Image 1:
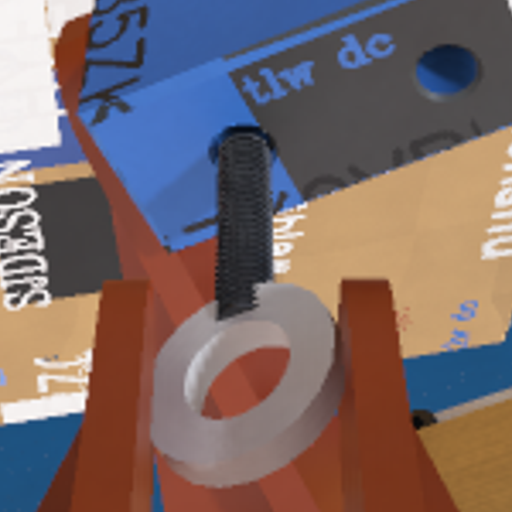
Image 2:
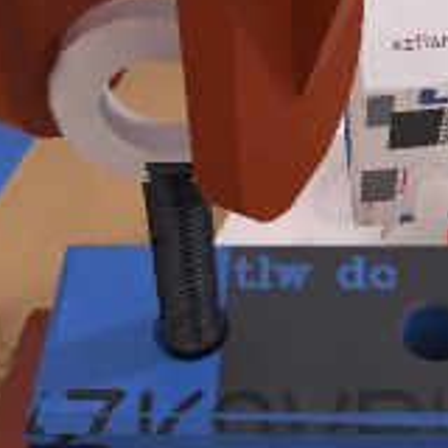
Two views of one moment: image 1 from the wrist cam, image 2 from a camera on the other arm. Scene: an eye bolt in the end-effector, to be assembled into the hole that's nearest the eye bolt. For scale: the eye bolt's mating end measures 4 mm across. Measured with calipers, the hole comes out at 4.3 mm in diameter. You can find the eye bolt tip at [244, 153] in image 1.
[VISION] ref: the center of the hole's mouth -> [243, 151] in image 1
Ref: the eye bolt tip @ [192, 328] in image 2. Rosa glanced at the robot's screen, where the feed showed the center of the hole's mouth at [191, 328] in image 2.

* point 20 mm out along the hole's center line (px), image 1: [244, 364]
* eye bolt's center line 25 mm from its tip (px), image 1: [245, 432]
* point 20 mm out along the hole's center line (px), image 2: [167, 109]
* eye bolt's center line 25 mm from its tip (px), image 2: [160, 42]
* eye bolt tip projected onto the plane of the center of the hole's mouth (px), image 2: [192, 329]
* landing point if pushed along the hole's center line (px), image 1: [244, 151]

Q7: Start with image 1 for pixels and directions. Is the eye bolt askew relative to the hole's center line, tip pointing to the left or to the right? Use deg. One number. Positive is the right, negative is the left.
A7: 0

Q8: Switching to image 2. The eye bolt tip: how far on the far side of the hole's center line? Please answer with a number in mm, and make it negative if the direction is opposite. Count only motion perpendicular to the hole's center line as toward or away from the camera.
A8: -0.1
